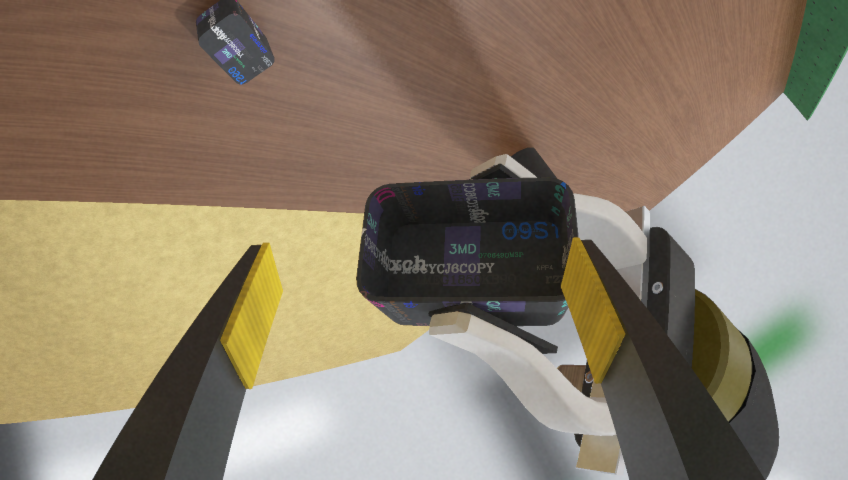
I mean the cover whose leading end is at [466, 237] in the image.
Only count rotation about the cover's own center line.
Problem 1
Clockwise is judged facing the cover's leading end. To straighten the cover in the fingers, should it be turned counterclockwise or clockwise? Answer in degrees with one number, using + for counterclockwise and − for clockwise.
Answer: -11

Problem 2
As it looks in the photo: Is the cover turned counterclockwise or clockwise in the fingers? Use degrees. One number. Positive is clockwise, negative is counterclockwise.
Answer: -11

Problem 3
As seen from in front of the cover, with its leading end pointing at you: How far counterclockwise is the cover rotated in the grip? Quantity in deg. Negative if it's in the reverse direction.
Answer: 11

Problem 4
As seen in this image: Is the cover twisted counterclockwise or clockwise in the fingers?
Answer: counterclockwise
